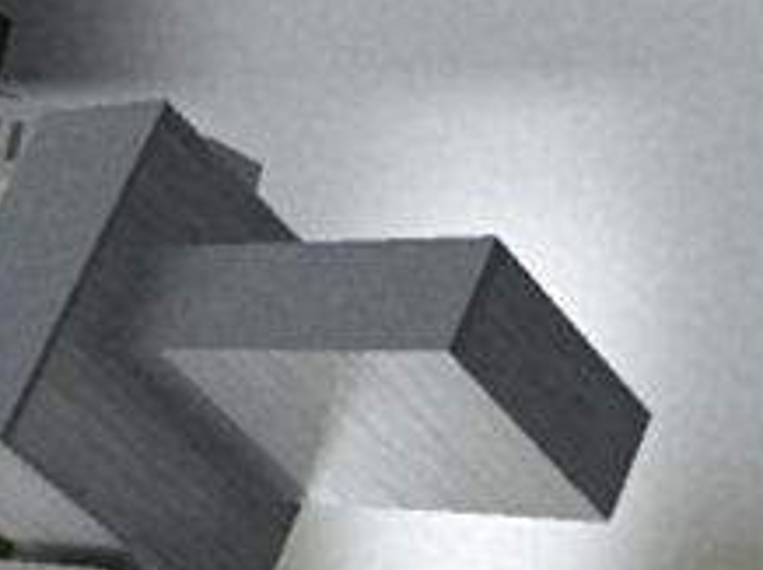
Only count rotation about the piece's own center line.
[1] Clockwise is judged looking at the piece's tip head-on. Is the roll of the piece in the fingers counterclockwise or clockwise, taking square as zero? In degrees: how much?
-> 15 degrees clockwise

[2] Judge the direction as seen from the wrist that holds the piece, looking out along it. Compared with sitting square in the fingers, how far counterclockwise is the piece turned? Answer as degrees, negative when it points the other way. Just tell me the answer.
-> 15
